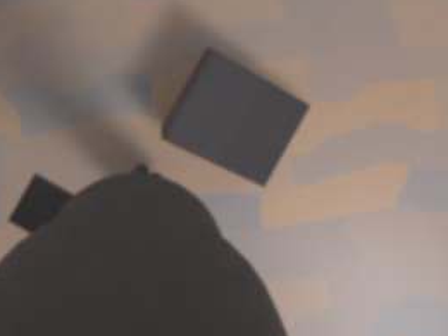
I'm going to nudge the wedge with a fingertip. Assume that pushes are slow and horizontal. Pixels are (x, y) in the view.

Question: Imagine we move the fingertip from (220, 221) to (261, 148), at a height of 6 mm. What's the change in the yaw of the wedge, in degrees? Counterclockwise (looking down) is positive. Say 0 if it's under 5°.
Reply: 32
